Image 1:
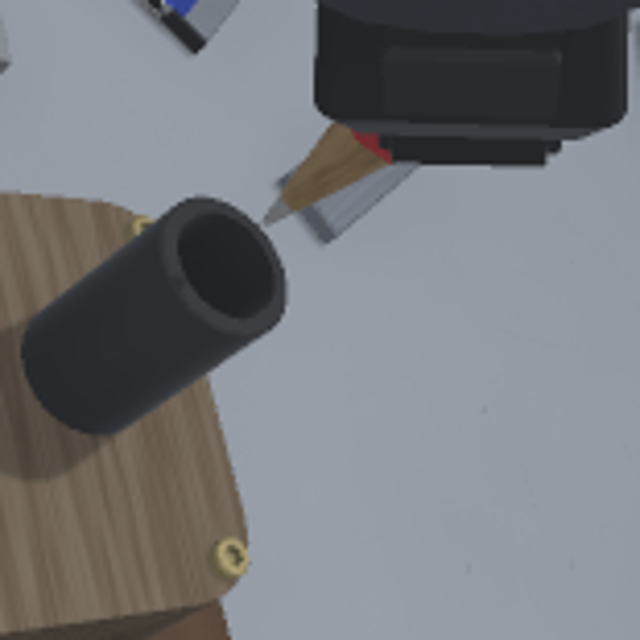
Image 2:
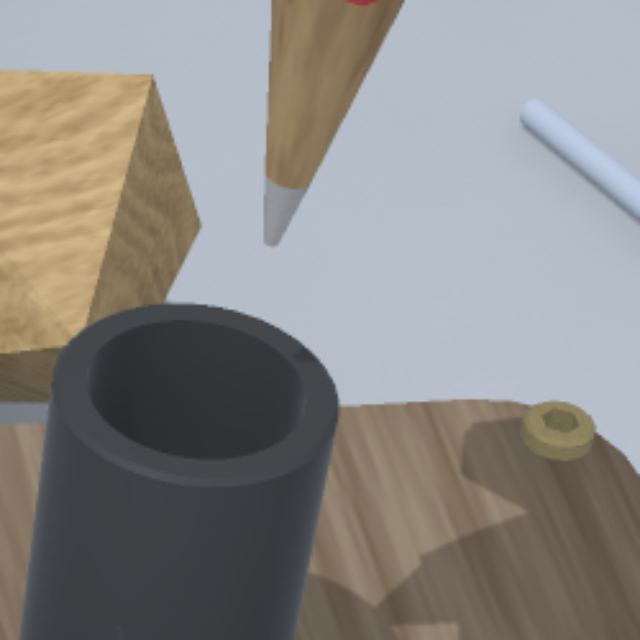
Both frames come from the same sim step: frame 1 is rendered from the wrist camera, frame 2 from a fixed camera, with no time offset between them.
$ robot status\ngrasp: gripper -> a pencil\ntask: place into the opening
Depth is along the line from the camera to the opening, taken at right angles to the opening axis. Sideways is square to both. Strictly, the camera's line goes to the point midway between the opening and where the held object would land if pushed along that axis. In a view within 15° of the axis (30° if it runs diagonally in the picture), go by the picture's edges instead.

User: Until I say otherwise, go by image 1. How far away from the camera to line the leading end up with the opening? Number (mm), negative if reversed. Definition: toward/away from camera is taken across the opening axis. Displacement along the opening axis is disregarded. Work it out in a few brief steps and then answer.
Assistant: Image 1: leading end at x=265, y=222, opening at x=227, y=264
Image 2: leading end at x=270, y=241, opening at x=195, y=388
Let g be the gap along the axis, d the offset away from image 1's camera, and s the offset downward in image 1
s ≈ -1.4 mm
In image 1 it looks 6.6 mm out along the axis: 0.74 g + 0.67 d = 6.6
In image 2 it looks 10.3 mm out along the axis: 0.78 g - 0.47 d + 0.42 s = 10.3
Solving: g = 11.9 mm, d = -3.3 mm
Answer: 3.3

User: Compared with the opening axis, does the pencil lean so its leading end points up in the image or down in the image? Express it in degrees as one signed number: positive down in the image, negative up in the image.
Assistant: 3

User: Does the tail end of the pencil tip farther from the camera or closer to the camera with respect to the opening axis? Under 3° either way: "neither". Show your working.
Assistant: If it were straight, the pencil would be seen about 50° from end-on
It's seen about 48° from end-on
Its tail end leans 50 - 48 = 2° closer to the camera, so its leading end points farther from the camera
Answer: neither

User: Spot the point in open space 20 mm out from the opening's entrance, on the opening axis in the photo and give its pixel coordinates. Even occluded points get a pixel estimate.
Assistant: x=330, y=189

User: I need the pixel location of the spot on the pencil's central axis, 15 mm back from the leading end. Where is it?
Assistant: x=340, y=158

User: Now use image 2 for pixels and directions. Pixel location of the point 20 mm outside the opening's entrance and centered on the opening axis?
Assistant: x=234, y=148

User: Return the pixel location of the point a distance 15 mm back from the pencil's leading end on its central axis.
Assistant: x=320, y=55

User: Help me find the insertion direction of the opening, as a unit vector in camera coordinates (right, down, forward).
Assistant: [-0.03, 0.72, 0.69]

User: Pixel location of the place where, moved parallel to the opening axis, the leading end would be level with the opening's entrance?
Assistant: x=246, y=381

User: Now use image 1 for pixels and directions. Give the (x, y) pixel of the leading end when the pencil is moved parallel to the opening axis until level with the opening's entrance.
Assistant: x=205, y=266
